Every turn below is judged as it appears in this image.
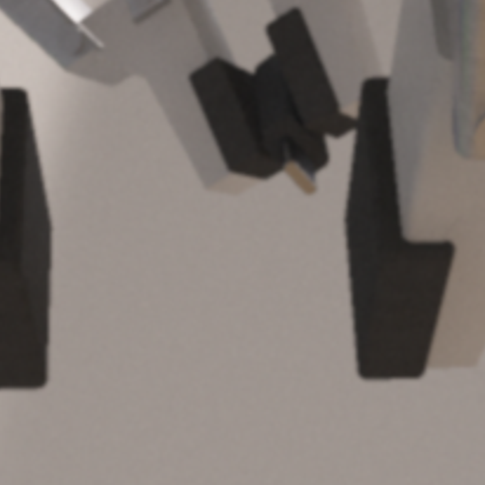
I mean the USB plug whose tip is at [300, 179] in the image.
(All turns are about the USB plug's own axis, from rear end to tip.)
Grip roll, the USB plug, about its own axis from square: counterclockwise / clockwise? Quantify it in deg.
counterclockwise, 6°
